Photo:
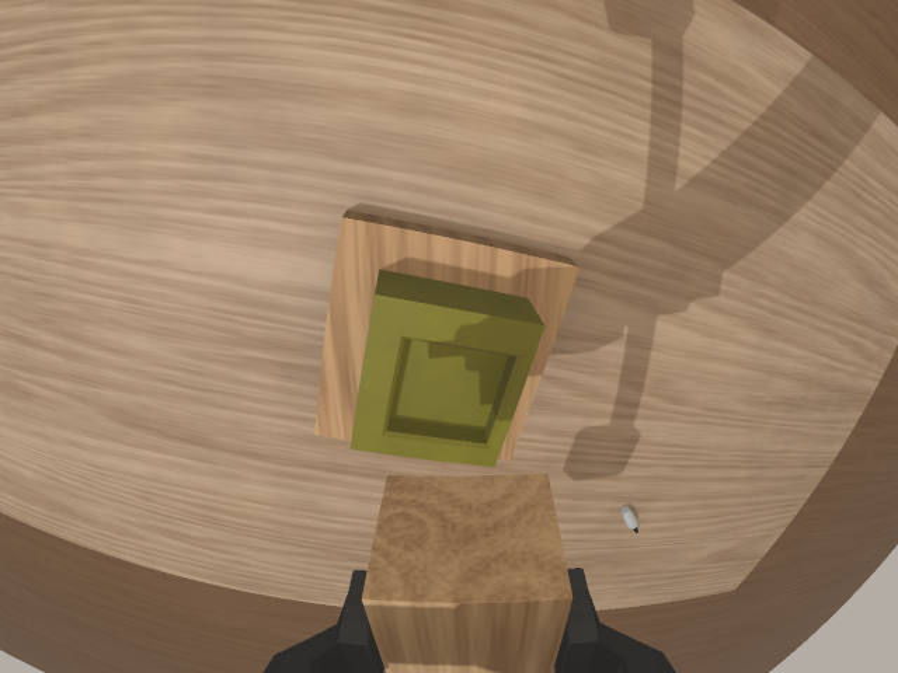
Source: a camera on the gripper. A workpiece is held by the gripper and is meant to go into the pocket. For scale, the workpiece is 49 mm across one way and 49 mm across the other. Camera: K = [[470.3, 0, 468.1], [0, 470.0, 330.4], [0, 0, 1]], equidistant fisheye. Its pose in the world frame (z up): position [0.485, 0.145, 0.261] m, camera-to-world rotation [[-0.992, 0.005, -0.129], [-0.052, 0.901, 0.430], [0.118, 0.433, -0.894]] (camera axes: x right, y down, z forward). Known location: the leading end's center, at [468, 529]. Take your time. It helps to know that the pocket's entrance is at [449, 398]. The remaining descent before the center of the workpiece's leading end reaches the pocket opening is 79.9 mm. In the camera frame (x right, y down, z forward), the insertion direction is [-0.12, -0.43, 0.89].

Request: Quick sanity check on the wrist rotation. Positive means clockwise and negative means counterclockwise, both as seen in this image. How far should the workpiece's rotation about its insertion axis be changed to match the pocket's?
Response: 15°
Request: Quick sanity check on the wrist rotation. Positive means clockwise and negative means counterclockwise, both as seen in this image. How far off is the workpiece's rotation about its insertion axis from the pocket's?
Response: -15°
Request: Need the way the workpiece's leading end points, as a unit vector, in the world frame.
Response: [-0.12, 0.04, -0.99]
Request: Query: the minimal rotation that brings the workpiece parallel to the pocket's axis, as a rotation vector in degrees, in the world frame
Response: [-2, -7, 0]
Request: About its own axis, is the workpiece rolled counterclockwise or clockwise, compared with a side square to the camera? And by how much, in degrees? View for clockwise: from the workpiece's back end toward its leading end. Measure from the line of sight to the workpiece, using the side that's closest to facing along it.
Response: 1° counterclockwise
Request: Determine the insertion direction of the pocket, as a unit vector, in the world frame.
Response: [0.00, 0.00, -1.00]
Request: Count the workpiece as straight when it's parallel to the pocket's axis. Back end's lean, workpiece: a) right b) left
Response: b
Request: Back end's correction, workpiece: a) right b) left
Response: a
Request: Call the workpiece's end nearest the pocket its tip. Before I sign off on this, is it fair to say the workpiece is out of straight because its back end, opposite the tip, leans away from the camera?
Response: No
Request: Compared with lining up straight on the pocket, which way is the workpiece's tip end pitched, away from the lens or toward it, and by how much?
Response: Away from the lens, 3°
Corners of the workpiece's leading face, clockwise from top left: [387, 475], [547, 473], [535, 570], [403, 571]
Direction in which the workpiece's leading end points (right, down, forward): [0.00, -0.39, 0.92]
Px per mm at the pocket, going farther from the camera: 1.8
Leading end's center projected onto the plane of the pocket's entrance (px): [448, 398]
